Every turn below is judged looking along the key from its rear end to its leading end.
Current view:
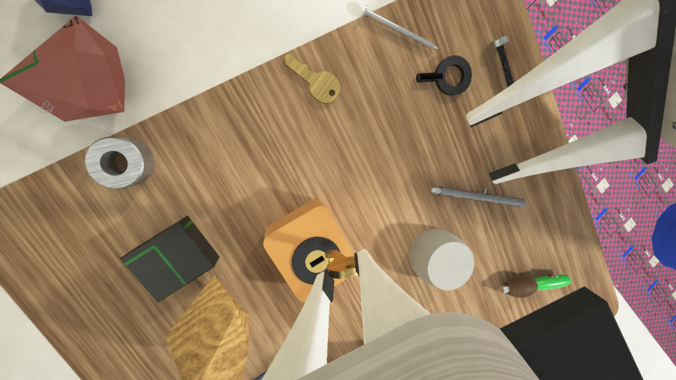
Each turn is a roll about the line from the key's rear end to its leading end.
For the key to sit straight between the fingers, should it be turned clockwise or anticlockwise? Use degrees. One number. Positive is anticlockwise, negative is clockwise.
23

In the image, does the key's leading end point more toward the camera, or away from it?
Away

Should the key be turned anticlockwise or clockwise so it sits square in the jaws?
Anticlockwise
